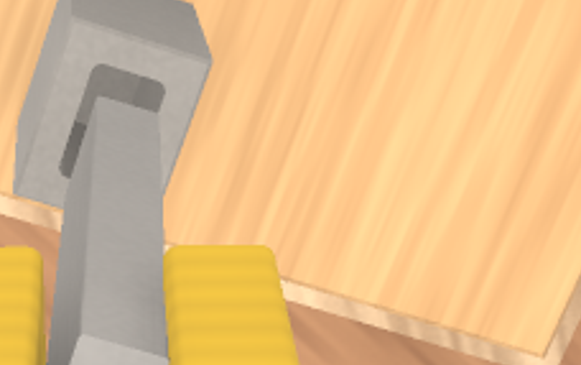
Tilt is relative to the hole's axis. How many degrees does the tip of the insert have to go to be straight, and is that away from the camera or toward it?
2°, away from the camera
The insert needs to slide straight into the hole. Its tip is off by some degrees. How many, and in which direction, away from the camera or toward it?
2 degrees, toward the camera.
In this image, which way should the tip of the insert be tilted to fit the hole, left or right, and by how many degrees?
Left, 3 degrees
